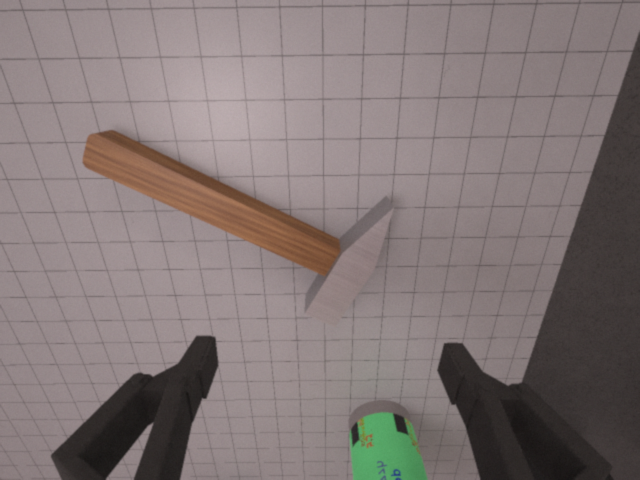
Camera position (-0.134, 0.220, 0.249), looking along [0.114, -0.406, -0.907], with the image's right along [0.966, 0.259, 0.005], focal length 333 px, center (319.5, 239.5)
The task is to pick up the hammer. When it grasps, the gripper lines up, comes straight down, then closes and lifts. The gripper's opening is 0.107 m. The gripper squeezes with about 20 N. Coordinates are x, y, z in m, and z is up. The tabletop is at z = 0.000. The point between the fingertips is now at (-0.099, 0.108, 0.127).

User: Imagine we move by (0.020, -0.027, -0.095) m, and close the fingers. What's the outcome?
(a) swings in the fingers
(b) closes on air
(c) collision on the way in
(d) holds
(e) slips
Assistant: b

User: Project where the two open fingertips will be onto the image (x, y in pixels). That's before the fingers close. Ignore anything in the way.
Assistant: (272, 292) and (409, 296)
